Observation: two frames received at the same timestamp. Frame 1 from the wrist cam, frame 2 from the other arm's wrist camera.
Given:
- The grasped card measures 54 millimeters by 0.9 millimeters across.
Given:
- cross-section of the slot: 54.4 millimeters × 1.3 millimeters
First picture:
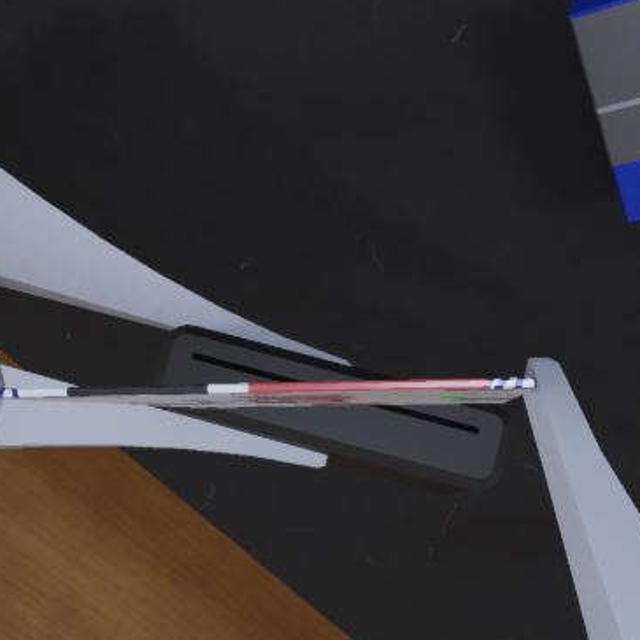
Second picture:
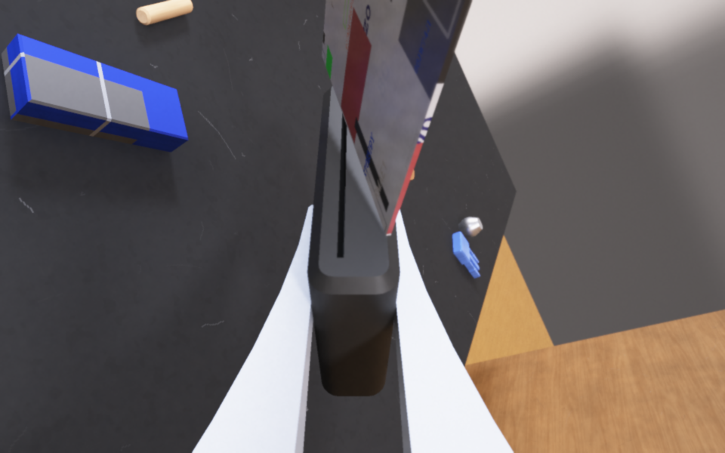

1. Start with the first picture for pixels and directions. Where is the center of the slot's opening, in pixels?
(333, 392)

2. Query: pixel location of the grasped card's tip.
(348, 402)

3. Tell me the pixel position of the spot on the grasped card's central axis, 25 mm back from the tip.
(329, 400)

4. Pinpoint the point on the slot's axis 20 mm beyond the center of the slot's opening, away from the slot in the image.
(335, 378)

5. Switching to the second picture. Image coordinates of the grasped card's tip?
(350, 132)

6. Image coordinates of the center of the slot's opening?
(343, 158)

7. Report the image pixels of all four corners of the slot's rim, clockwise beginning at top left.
(342, 93), (347, 93), (344, 253), (337, 252)

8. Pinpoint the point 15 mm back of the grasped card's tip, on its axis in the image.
(360, 71)

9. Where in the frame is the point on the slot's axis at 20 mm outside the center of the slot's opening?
(341, 71)

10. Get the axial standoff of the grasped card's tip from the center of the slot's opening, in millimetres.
4.6

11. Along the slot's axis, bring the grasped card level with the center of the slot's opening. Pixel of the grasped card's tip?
(351, 149)

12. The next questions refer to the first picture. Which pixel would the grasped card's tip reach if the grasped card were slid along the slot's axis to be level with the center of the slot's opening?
(347, 405)

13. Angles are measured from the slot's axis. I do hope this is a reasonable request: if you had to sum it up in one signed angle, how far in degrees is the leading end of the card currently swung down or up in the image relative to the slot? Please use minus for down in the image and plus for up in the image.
+5°

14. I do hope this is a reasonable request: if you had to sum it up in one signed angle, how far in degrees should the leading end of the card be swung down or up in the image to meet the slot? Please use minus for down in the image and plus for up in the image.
-5°

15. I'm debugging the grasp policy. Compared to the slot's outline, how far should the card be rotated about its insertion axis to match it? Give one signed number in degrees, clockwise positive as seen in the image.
15°

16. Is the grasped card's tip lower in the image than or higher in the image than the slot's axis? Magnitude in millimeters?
2.4 mm lower

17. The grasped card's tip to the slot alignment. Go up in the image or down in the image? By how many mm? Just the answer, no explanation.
2.4 mm up

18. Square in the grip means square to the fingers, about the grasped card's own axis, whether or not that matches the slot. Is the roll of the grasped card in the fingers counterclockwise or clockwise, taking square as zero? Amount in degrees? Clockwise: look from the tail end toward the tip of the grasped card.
1 degree counterclockwise

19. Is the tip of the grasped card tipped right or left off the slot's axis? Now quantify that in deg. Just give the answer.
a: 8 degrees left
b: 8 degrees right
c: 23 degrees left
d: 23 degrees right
b

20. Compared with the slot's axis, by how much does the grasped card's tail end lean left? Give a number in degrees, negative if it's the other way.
8

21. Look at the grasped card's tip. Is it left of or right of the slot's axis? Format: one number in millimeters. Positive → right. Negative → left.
2.5

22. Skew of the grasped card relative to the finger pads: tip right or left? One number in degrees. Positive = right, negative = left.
12

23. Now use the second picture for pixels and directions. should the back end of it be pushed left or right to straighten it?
left

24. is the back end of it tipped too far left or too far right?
right
